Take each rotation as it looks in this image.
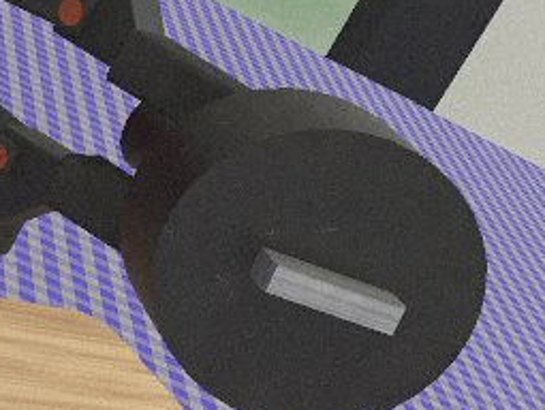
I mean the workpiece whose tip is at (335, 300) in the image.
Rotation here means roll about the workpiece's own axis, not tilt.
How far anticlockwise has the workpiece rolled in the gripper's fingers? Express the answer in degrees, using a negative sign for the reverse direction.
6
